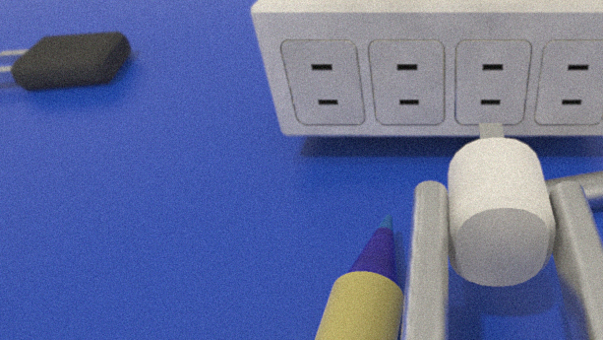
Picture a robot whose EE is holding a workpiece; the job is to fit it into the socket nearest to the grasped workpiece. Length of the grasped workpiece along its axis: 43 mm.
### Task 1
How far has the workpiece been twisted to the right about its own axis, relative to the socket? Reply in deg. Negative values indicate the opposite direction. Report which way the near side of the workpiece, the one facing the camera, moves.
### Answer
0
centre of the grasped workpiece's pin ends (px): (488, 144)
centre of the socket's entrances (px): (491, 85)
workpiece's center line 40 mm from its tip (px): (500, 241)
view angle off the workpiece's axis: 32 degrees
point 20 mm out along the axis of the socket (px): (496, 113)
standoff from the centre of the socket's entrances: 37.8 mm
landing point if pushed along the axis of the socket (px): (481, 86)
